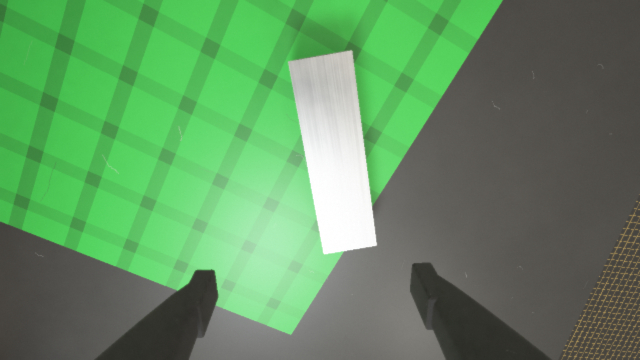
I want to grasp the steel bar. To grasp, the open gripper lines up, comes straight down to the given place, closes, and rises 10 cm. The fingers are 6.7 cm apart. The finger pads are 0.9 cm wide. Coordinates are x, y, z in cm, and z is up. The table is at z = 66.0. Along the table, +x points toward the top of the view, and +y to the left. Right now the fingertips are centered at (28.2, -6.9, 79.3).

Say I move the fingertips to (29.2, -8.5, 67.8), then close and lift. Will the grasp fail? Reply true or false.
false

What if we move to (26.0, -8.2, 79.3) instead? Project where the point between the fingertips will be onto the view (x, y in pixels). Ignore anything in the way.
(348, 329)

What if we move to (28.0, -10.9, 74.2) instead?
(394, 217)

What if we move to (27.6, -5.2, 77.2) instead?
(272, 262)

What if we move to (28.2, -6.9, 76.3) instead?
(313, 237)

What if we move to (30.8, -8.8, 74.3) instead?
(354, 163)

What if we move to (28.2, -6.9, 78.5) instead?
(314, 267)

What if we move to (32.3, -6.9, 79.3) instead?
(313, 168)

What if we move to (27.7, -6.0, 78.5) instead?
(289, 280)
